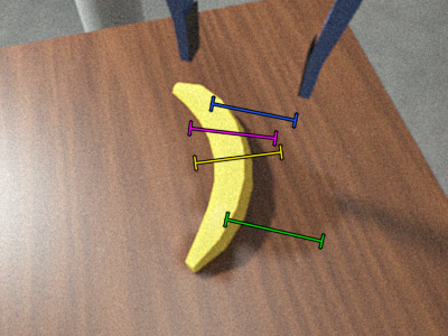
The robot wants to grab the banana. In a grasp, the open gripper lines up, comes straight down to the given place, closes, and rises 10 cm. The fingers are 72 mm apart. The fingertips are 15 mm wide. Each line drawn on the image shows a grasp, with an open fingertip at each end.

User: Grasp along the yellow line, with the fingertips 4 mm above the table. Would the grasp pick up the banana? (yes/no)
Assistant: yes
